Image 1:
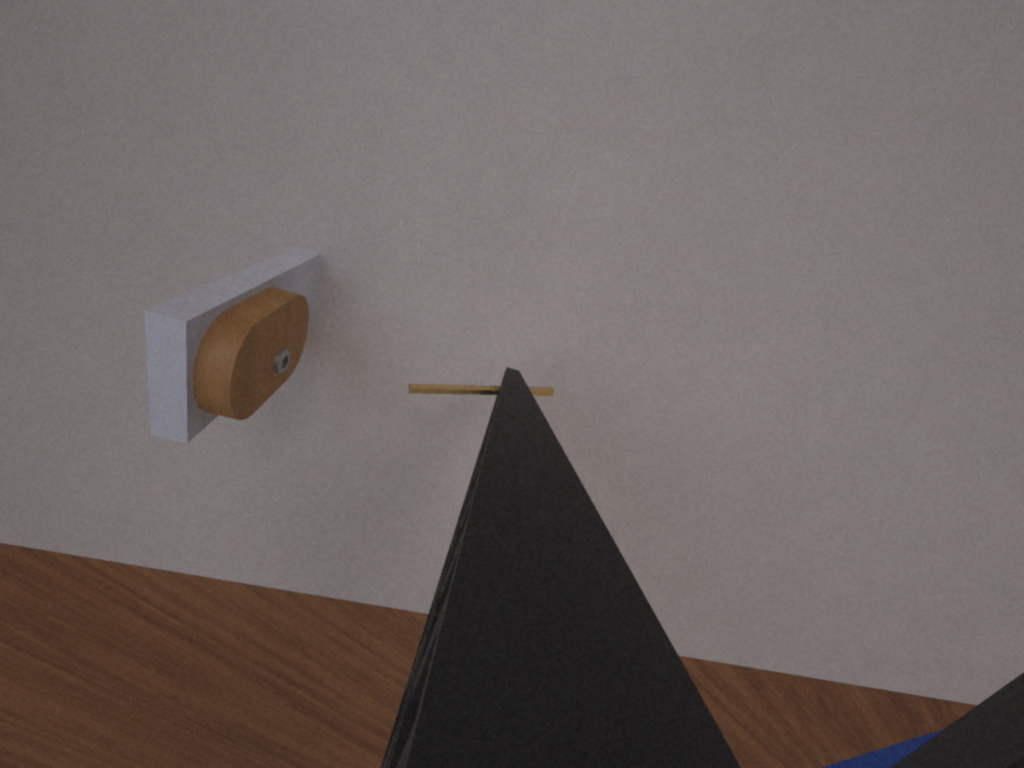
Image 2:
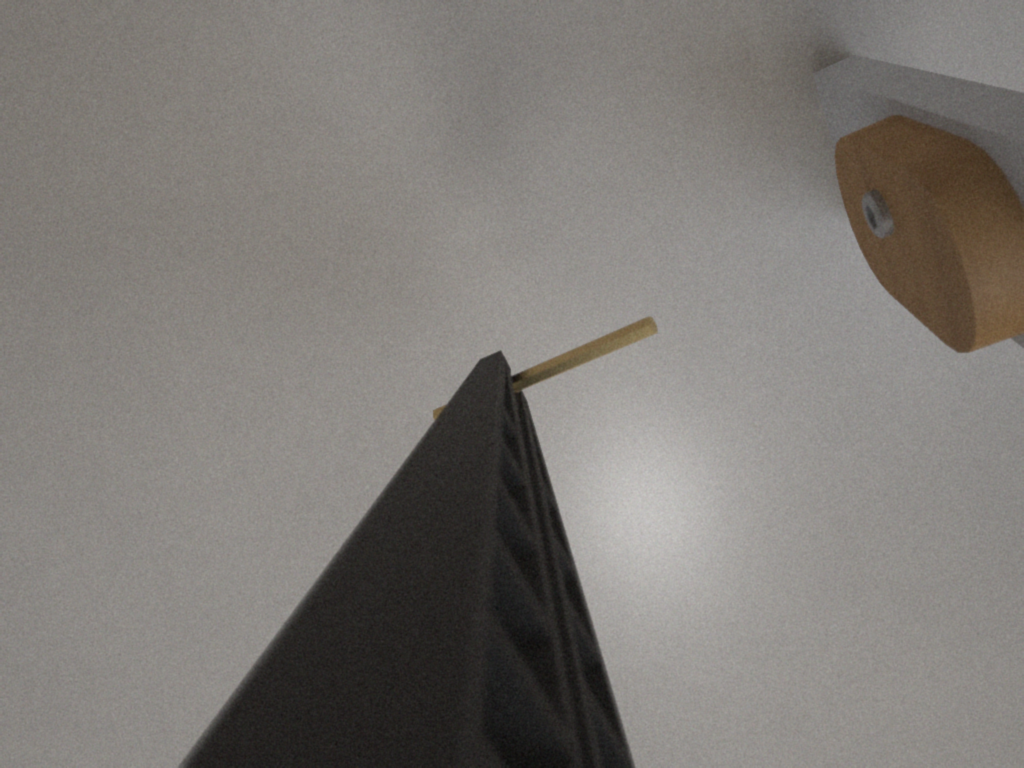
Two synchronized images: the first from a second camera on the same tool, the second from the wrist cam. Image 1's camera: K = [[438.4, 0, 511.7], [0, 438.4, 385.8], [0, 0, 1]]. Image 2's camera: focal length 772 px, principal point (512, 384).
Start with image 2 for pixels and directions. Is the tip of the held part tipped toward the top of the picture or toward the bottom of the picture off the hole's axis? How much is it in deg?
1° up
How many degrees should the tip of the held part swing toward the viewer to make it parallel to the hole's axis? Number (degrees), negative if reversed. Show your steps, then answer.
If it were straight, the held part would be seen about 92° from end-on
It's seen about 108° from end-on
Its back end leans 108 - 92 = 16° away from the viewer, so its tip points toward the viewer
Answer: -16
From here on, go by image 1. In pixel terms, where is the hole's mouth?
(285, 361)
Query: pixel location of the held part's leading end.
(408, 388)
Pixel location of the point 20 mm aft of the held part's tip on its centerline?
(479, 390)
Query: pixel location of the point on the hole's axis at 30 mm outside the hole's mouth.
(396, 391)
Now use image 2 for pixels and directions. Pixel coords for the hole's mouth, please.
(871, 216)
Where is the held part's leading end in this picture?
(653, 324)
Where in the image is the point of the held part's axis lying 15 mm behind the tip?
(569, 360)
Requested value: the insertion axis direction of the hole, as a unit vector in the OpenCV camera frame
[0.90, -0.36, -0.23]
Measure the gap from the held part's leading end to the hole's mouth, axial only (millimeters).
33.2
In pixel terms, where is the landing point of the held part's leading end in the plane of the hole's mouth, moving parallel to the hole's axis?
(878, 234)
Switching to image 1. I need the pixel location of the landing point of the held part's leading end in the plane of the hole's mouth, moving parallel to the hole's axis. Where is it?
(284, 355)
